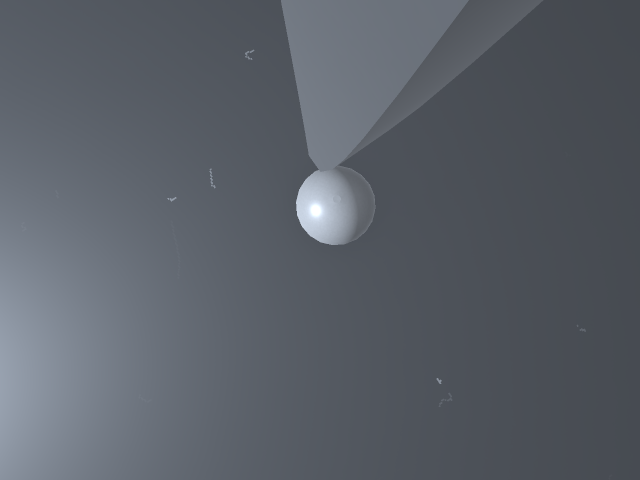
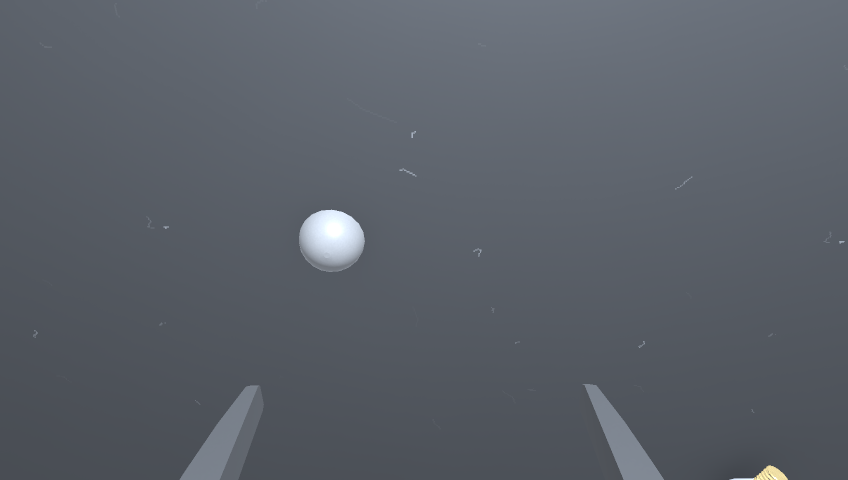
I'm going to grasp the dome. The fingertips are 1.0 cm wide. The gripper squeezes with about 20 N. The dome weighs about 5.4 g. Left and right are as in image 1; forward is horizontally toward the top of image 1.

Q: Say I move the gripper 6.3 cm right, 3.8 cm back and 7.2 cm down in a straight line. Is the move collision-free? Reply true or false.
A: true
